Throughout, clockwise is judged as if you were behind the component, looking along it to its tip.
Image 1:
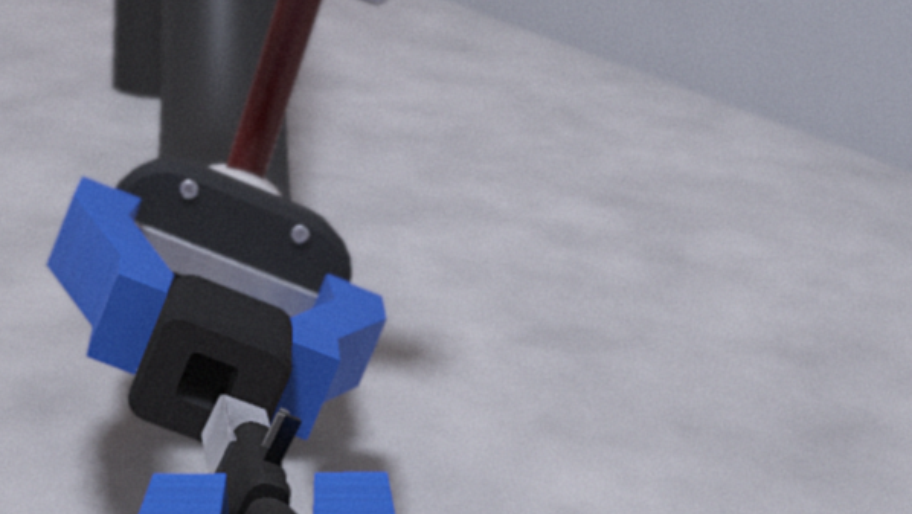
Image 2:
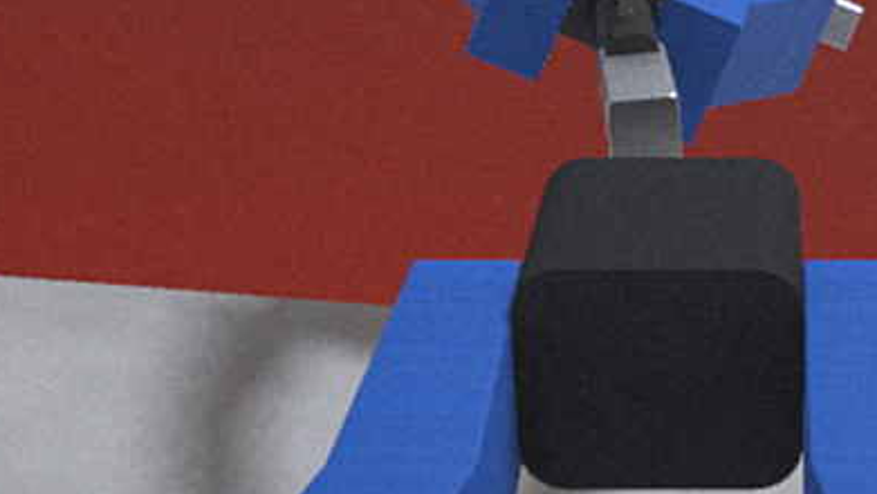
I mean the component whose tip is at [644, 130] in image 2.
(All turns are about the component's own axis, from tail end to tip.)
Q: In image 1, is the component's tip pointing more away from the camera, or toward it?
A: Away
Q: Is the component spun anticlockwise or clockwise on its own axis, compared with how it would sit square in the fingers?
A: Clockwise
